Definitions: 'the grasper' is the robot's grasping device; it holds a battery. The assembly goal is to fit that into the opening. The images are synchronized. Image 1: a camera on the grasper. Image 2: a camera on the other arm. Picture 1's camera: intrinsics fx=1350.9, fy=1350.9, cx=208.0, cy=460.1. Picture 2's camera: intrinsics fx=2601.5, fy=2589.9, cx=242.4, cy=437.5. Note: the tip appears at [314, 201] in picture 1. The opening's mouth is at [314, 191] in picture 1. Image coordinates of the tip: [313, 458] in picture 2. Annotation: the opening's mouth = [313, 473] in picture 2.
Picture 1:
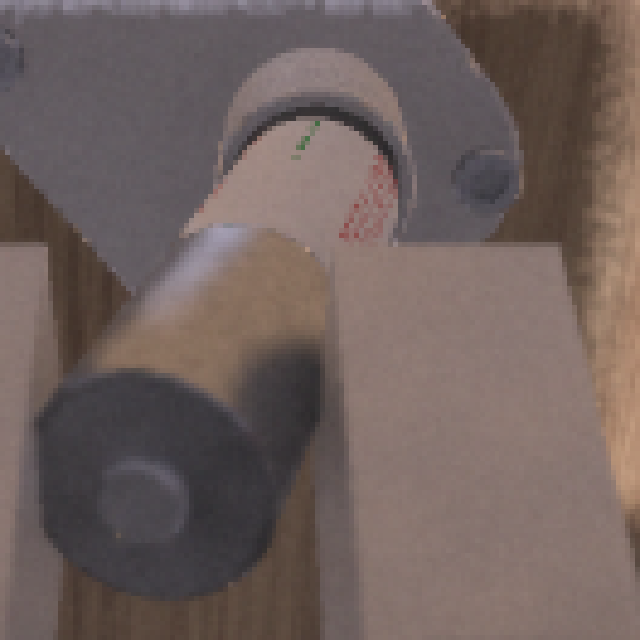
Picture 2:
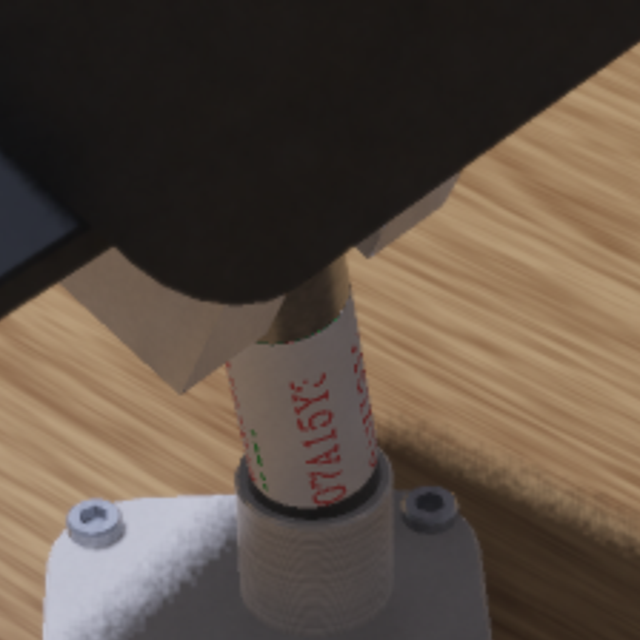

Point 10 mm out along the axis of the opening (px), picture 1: [315, 229]
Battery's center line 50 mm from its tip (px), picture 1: [145, 494]
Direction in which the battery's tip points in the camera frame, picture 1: [0.25, -0.47, 0.85]
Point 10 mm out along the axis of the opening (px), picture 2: [311, 404]
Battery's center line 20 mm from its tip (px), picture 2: [289, 336]
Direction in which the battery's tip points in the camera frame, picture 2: [0.14, 0.64, 0.76]
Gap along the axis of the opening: 2.4 mm
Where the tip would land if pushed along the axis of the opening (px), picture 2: [313, 474]
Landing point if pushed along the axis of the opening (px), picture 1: [313, 193]
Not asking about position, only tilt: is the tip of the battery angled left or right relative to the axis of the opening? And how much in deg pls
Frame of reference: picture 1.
Right, 11°
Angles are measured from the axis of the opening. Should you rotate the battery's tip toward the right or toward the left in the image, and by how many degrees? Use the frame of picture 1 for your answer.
Toward the left, 11°
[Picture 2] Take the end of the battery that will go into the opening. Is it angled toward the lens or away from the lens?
Away from the lens
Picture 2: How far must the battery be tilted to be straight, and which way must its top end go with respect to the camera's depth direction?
9 degrees, top end away from the camera
